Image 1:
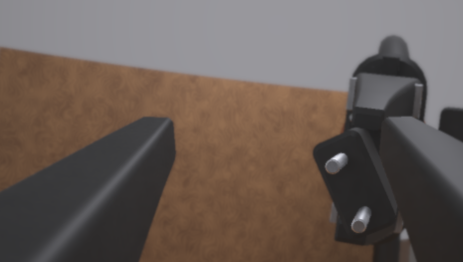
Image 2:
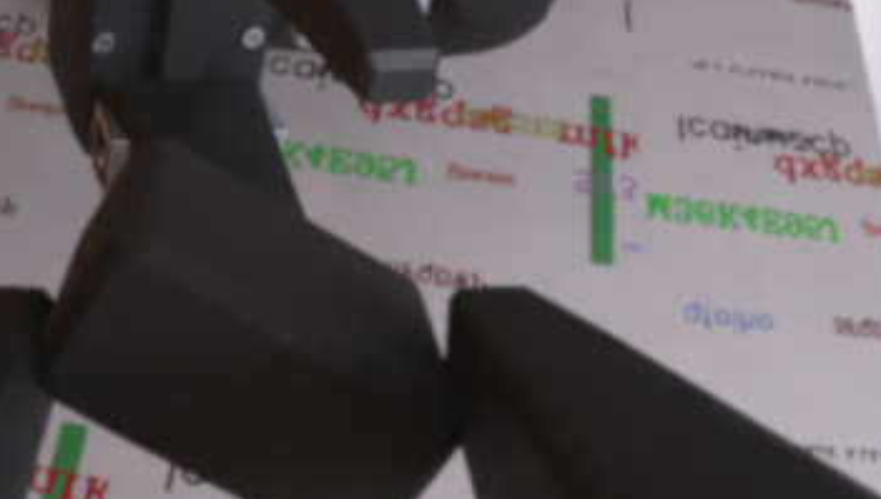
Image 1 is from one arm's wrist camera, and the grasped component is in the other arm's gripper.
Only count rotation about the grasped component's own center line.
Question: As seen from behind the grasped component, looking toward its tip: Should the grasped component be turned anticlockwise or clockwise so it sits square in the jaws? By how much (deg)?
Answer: 32° anticlockwise
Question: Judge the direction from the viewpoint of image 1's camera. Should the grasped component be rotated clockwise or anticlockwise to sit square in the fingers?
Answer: Clockwise
